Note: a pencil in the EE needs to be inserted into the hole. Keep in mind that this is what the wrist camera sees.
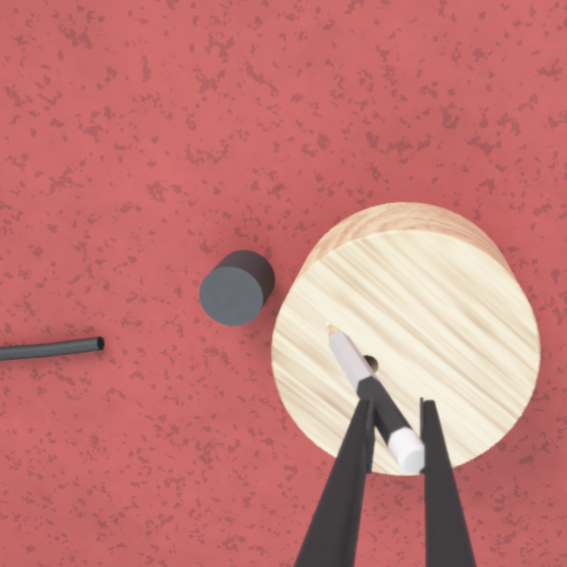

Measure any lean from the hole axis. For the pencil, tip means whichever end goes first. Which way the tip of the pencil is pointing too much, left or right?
It points too much to the left.
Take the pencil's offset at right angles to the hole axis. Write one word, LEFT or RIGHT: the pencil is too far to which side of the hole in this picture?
LEFT
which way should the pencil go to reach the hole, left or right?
right
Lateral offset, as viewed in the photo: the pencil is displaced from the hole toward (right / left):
Left
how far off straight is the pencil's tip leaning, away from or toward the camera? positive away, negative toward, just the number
+4°
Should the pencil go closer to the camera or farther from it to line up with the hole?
Farther
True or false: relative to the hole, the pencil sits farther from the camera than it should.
False
